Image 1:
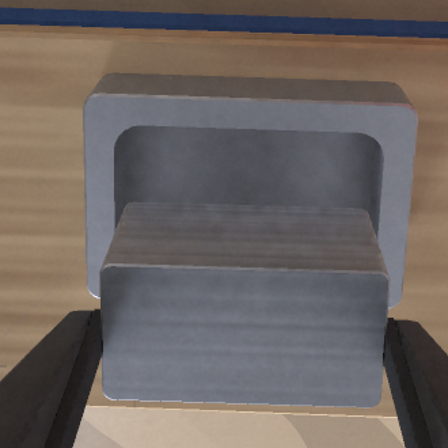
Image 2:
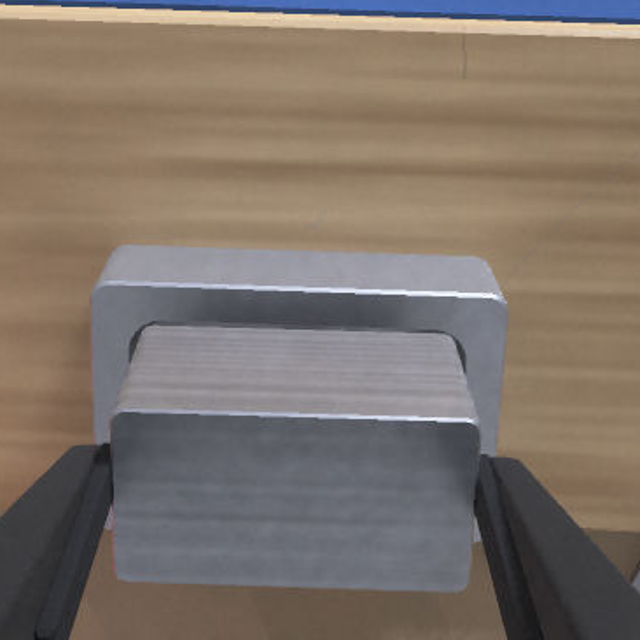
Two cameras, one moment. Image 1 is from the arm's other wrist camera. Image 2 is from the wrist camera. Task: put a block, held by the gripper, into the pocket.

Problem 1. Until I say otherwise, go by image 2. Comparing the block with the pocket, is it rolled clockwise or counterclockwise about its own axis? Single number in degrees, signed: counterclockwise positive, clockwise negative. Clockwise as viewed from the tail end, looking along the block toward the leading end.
0.4
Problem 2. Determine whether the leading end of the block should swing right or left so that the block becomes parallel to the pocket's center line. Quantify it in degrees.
0.0°
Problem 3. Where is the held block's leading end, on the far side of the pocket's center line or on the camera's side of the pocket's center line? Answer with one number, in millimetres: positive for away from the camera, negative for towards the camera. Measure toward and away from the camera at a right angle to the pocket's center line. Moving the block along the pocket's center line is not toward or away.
-5.8
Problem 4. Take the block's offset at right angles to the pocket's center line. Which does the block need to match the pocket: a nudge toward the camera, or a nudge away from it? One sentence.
It needs a nudge away from the camera.
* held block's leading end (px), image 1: (245, 264)
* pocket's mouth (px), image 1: (247, 205)
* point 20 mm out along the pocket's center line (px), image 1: (245, 260)
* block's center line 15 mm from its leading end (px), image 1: (243, 314)
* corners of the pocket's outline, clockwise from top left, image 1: (113, 124), (386, 133), (374, 282), (115, 273)
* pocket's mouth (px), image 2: (295, 418)
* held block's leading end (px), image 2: (295, 406)
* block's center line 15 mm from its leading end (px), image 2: (294, 472)
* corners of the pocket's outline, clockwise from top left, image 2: (128, 319), (468, 330), (454, 512), (130, 501)
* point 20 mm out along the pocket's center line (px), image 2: (292, 504)
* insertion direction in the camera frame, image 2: [0.02, -0.29, 0.96]
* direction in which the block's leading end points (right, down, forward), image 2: [0.02, -0.29, 0.96]
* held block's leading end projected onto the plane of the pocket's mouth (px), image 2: (296, 374)
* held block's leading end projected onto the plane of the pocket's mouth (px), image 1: (245, 240)
